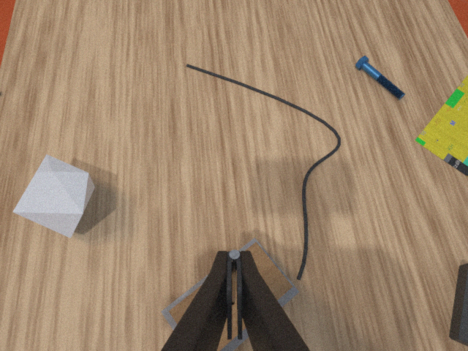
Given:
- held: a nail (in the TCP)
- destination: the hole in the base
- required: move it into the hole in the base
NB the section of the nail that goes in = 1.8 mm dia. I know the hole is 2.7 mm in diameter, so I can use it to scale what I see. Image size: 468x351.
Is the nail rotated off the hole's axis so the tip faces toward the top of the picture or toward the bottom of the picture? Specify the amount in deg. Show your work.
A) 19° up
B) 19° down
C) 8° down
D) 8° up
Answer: Tip at (233, 302)
30 mm back along its center line: (234, 271)
If it were straight, that would be at (235, 295)
The difference has a component of 25.1 px toward the top of the picture
At about 2.62 px/mm, that's 25.1 / 2.62 = 9.6 mm
Its rear end leans asin(9.6 / 30) = 19° that way, so its tip points toward the bottom of the picture
Answer: B
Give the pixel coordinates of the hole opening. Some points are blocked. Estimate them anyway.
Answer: (232, 302)
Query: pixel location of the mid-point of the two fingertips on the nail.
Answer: (234, 272)
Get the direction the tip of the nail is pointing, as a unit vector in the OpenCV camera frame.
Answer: [-0.01, 0.69, 0.73]
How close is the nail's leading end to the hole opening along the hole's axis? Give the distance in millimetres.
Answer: Hard to tell when looking along the axis: probably 0 to 13 mm. A side view would settle it.
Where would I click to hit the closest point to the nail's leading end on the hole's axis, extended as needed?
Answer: (232, 301)
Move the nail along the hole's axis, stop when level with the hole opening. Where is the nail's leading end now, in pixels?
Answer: (233, 303)
